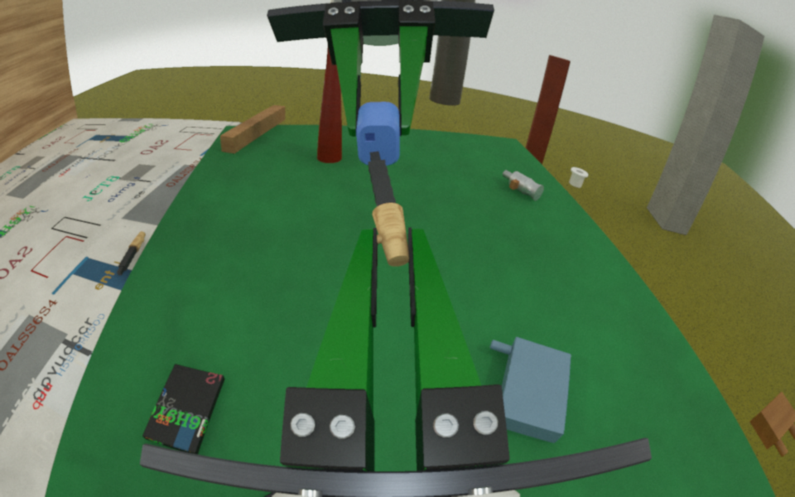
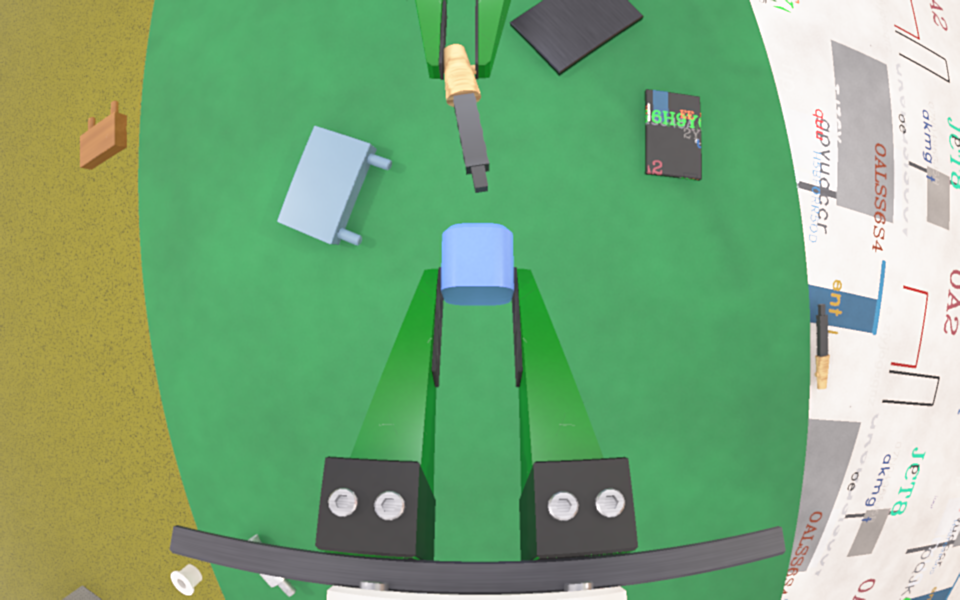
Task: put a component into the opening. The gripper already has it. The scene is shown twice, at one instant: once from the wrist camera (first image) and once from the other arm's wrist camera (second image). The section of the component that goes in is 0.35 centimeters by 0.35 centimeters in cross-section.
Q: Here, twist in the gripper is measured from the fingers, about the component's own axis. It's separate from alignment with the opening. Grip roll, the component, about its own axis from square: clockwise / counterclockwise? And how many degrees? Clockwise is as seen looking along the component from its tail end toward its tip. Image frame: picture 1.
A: Unclear from this view: somewhere between 26 deg clockwise and 8 deg counterclockwise. I'd look again from closer, or from another side.
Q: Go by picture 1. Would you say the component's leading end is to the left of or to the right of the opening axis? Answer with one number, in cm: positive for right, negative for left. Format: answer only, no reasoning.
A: +0.2
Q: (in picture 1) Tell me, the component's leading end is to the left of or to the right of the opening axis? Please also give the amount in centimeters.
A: 0.2 cm right
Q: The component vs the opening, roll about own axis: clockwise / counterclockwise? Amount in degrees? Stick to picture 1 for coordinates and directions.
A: Can't tell exactly from this view: somewhere between 24 deg clockwise and 11 deg counterclockwise. A closer look or another angle would help.
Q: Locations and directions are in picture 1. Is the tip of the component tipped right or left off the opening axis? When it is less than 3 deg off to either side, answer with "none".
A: left
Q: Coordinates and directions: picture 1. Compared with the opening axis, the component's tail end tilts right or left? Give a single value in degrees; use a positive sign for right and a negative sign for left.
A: +10
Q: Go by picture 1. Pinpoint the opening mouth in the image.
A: (370, 137)
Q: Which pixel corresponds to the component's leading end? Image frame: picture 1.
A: (374, 154)
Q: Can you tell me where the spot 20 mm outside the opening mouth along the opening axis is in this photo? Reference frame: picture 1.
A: (368, 168)
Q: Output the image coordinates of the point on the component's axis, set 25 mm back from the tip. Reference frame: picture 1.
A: (384, 200)
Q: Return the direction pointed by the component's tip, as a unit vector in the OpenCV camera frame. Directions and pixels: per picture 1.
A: [-0.18, -0.79, 0.59]
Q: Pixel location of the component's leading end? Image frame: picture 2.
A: (481, 189)
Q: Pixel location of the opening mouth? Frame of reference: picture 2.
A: (490, 231)
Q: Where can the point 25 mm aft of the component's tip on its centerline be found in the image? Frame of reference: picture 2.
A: (466, 113)
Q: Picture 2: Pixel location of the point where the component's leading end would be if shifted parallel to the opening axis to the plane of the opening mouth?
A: (481, 231)
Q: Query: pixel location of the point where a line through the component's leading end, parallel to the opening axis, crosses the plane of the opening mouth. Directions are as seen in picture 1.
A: (375, 137)
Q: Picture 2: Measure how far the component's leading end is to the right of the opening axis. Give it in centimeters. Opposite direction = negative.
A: -0.2
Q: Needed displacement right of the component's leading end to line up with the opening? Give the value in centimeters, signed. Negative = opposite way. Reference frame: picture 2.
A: +0.2
